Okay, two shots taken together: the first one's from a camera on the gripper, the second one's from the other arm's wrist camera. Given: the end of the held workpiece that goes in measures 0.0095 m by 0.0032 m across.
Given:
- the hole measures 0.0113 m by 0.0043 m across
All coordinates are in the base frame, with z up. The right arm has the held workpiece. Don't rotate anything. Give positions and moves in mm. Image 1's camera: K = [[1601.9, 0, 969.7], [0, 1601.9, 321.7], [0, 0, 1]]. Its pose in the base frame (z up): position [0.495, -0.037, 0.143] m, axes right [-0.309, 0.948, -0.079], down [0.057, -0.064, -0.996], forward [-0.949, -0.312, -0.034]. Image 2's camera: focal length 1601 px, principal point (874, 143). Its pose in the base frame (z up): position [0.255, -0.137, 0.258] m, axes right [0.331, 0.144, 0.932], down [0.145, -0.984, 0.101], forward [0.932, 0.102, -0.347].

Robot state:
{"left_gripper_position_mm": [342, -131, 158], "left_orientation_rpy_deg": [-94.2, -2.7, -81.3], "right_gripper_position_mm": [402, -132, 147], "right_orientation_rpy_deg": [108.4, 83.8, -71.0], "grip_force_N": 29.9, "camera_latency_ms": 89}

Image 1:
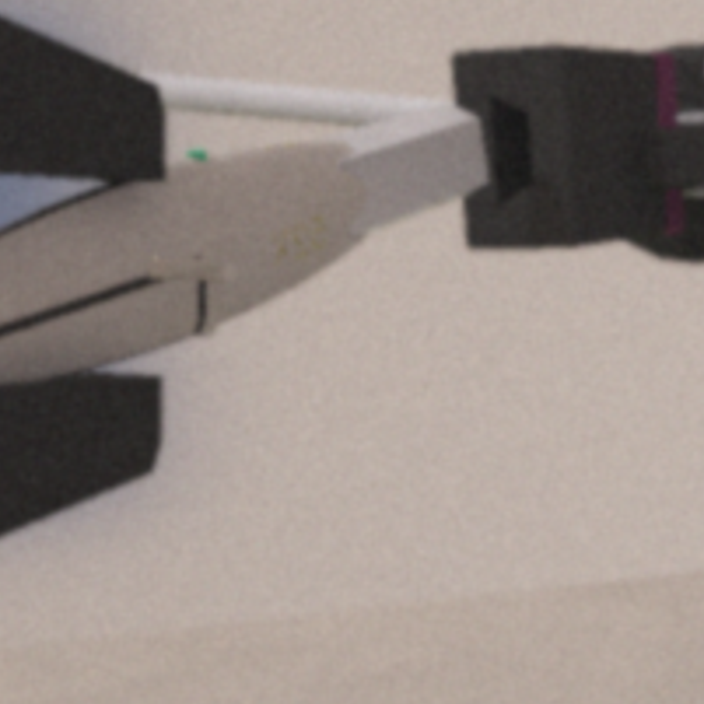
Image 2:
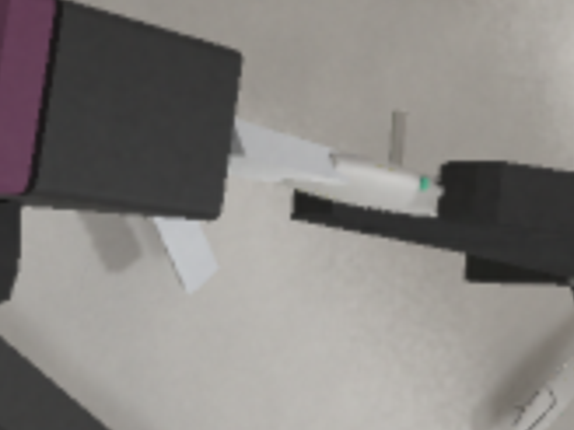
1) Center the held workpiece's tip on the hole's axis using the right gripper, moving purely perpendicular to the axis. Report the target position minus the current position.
[0, -1, 0]
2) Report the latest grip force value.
29.9 N
